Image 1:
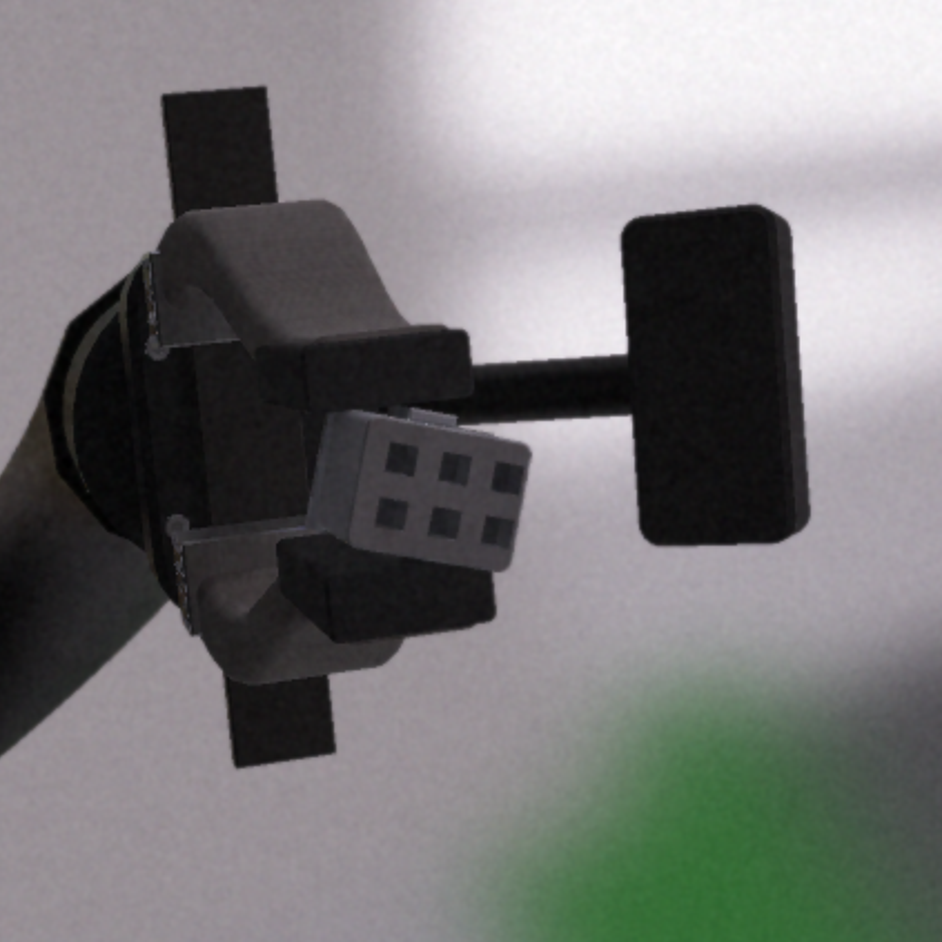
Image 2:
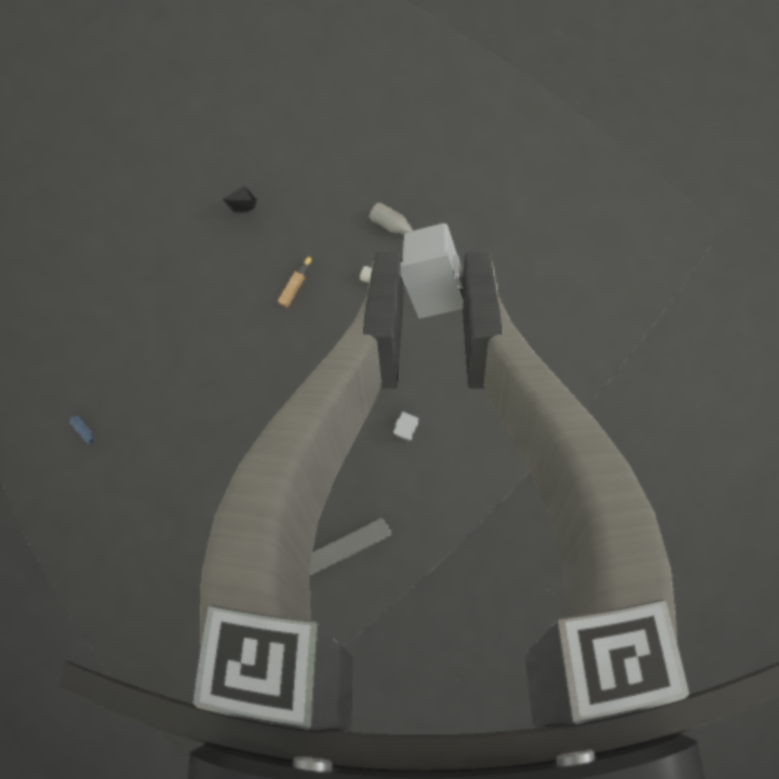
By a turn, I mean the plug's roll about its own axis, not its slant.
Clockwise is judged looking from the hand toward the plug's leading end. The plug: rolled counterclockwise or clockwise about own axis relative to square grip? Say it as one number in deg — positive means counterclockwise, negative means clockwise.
+16.8
